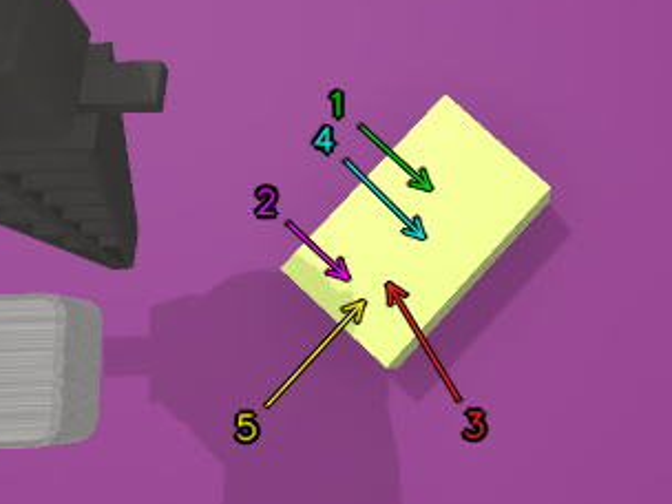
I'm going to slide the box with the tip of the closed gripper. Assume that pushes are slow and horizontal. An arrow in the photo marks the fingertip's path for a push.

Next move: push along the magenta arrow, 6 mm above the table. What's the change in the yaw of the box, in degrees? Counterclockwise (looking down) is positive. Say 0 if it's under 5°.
21
